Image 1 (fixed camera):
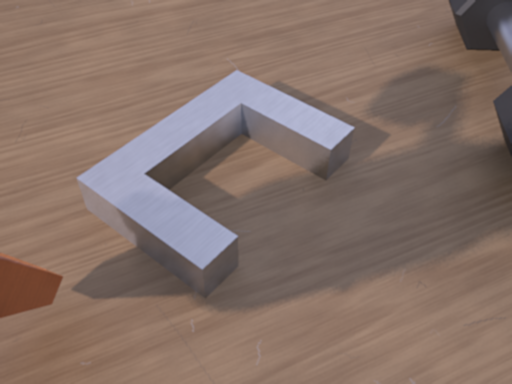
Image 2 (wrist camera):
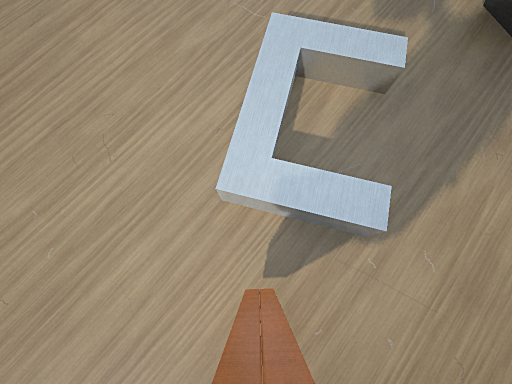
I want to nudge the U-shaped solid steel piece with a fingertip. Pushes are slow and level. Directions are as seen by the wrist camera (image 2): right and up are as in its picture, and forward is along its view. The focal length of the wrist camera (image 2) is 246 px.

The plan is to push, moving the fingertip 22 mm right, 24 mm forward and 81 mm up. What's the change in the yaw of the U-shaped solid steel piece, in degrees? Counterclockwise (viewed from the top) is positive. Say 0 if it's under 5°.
0

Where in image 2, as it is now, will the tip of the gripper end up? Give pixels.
(295, 148)

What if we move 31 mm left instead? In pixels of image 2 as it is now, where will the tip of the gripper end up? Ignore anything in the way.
(198, 298)
